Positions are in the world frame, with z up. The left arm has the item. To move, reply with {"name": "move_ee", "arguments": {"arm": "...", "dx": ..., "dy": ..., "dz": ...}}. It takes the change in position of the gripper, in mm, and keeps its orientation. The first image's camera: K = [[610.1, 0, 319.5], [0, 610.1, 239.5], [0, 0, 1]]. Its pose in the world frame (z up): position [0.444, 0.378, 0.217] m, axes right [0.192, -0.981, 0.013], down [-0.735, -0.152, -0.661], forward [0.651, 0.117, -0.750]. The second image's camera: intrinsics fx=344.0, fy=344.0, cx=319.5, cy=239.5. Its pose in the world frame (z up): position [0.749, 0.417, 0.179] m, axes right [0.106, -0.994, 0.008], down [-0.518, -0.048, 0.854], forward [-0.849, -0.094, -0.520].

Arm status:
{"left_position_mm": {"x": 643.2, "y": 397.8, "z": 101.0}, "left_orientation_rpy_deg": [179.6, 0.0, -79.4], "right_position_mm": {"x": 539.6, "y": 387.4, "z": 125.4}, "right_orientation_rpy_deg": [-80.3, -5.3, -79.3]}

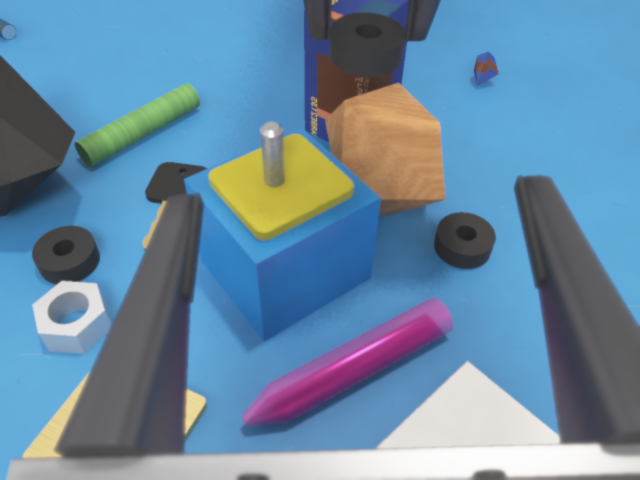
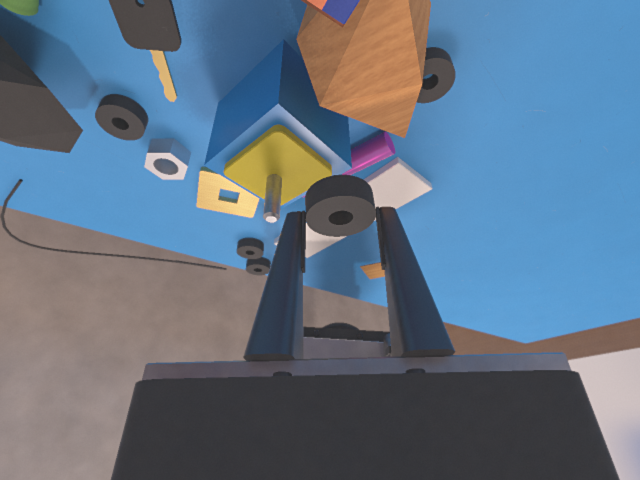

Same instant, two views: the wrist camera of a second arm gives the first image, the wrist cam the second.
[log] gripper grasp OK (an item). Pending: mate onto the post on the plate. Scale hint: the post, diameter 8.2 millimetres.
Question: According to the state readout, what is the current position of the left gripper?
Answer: {"x": 643.2, "y": 397.8, "z": 101.0}

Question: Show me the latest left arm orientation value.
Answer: [179.6, 0.0, -79.4]

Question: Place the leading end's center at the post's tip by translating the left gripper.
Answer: {"name": "move_ee", "arguments": {"arm": "left", "dx": -33.7, "dy": 27.7, "dz": -10.8}}
